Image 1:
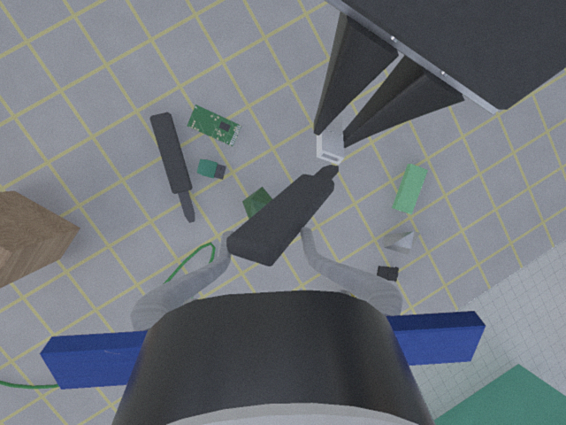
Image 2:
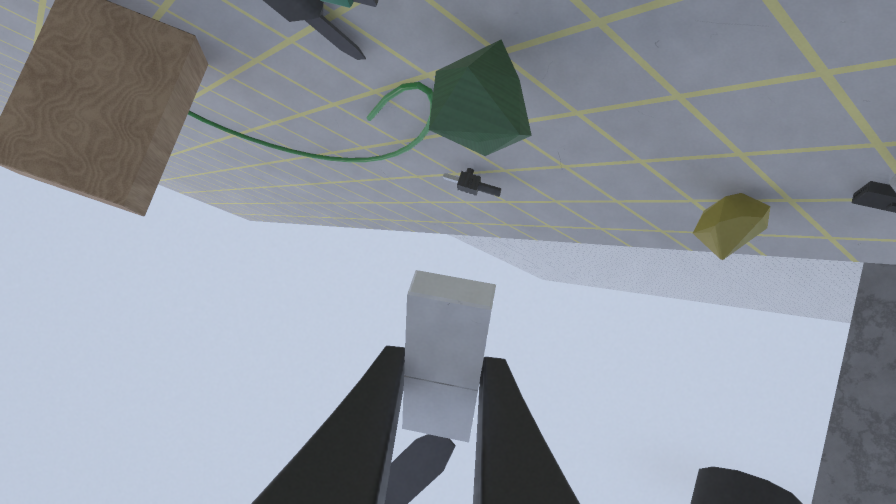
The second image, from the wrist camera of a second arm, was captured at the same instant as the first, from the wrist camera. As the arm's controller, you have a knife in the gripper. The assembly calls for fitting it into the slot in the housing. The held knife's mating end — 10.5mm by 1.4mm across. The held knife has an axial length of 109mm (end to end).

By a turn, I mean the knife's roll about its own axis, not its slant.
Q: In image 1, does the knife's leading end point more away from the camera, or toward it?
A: away

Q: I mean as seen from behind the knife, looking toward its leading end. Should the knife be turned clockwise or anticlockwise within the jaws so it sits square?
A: anticlockwise
